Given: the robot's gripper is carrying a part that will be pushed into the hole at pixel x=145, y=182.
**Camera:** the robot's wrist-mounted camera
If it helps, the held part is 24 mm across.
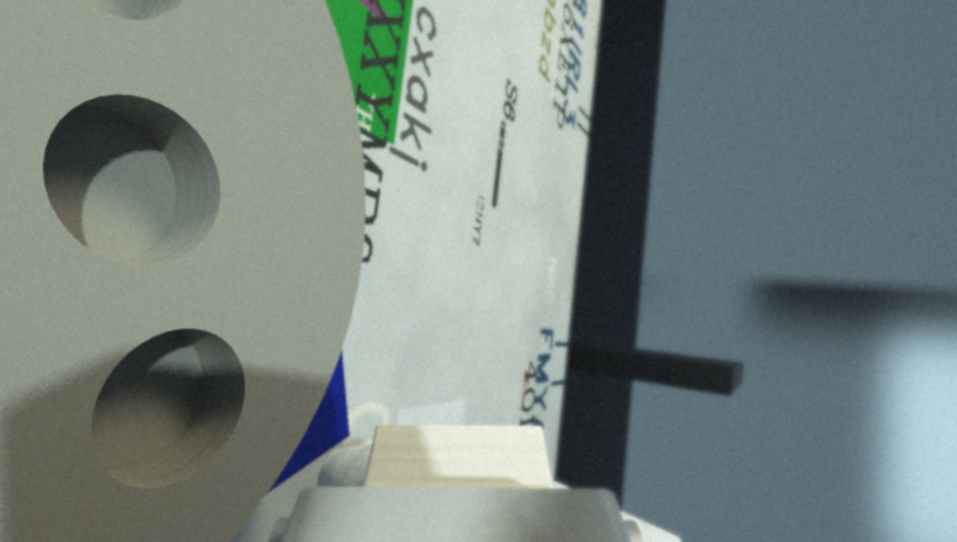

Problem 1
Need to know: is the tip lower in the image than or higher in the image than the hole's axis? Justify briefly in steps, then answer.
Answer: Tip at (330, 469), hole at (145, 182)
Gap along the axis ≈ 25.5 mm
Pushed straight in, it lands at (221, 437)
Its miss has a component of 242.5 px toward the bottom of the picture
Scale that way ≈ 6.18 px/mm
Offset = 242.5 / 6.18 = 39.2 mm
Answer: lower
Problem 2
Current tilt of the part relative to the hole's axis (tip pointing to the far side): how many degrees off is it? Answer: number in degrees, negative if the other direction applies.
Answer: -10
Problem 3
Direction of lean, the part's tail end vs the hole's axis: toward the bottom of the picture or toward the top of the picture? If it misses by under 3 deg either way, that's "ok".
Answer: down
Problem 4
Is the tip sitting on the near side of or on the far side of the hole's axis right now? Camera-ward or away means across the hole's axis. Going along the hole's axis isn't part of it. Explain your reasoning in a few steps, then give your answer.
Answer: Tip at (330, 469), hole at (145, 182)
Gap along the axis ≈ 25.5 mm
Pushed straight in, it lands at (221, 437)
Its miss has a component of 130.5 px to the far side
Scale that way ≈ 5.73 px/mm
Offset = 130.5 / 5.73 = 22.8 mm
Answer: far side
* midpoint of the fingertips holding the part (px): (457, 499)
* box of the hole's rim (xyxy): [43, 94, 220, 265]
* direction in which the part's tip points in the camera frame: [-0.90, -0.29, 0.33]
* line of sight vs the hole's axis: 30 deg
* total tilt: 16 deg
